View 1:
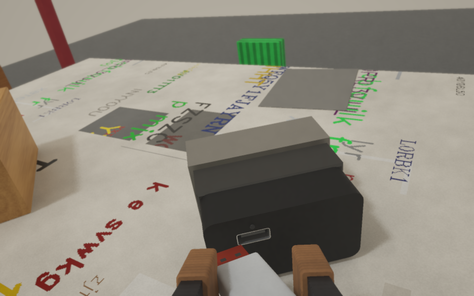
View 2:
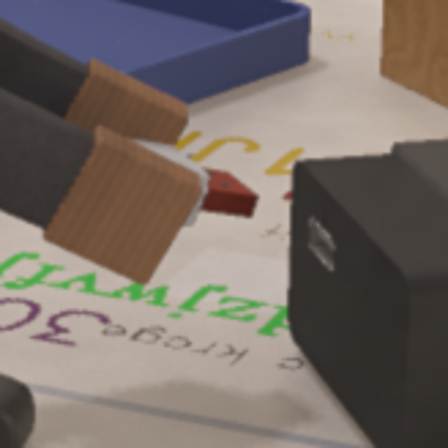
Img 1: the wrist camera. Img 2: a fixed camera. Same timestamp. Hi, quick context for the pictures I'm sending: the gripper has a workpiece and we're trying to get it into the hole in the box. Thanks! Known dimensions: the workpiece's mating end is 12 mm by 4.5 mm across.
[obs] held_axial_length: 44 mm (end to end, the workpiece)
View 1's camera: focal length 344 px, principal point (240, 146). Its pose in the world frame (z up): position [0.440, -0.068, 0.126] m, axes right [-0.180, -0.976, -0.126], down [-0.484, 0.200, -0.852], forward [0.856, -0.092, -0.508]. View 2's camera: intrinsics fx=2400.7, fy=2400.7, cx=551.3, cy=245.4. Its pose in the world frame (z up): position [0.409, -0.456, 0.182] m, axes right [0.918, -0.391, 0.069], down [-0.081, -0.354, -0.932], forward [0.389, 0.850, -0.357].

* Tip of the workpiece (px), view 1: (226, 255)
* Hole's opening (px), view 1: (253, 236)
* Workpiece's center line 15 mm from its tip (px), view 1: (241, 277)
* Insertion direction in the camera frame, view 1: [-0.18, -0.48, 0.86]
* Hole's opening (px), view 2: (321, 243)
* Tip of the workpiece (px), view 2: (240, 194)
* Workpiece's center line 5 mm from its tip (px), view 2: (217, 191)
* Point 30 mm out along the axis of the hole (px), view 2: (155, 257)
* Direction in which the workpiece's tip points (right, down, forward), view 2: [0.74, 0.11, 0.66]
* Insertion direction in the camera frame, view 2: [0.92, -0.08, 0.39]
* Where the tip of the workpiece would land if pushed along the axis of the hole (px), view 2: (302, 190)
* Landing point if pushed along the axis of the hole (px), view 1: (222, 232)
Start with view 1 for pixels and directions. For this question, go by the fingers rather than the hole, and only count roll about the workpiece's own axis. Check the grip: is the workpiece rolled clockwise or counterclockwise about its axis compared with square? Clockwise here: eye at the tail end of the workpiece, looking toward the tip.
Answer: Counterclockwise
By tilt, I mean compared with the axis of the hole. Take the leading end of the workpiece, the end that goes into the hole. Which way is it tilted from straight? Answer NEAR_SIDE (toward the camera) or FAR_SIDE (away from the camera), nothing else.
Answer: FAR_SIDE
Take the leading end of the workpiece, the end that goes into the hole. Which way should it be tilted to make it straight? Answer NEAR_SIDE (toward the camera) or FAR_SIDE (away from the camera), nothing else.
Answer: NEAR_SIDE
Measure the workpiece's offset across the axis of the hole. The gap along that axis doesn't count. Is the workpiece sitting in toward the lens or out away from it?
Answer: in
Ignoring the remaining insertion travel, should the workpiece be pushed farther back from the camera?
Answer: Yes.
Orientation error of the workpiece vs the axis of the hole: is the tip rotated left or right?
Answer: Left
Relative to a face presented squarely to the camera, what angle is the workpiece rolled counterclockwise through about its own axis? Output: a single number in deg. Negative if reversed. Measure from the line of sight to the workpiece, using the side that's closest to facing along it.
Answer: -21
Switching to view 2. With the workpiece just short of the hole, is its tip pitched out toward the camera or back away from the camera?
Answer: Back away from the camera
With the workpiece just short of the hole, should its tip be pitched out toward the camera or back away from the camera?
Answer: Out toward the camera
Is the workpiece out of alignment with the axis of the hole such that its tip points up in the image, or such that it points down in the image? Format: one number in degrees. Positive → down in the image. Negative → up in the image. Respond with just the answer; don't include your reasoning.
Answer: 10
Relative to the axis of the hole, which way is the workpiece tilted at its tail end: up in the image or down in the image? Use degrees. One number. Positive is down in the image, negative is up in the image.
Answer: -10
